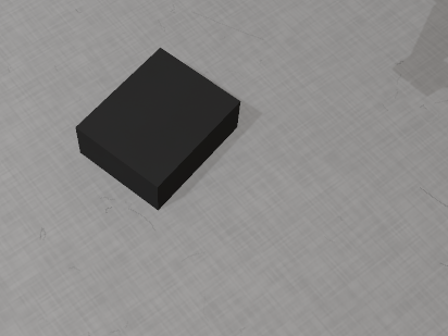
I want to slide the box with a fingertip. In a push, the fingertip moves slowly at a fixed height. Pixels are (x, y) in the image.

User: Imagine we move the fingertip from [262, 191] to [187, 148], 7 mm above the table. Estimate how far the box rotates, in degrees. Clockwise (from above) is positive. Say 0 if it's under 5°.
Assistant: 0
